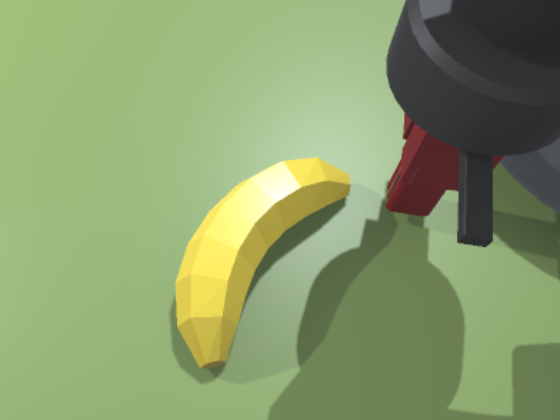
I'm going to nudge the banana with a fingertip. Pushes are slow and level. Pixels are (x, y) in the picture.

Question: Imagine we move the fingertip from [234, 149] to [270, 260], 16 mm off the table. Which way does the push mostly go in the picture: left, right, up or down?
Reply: down

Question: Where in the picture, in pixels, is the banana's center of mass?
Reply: [249, 237]

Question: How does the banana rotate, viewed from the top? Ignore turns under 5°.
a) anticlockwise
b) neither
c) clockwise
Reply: c
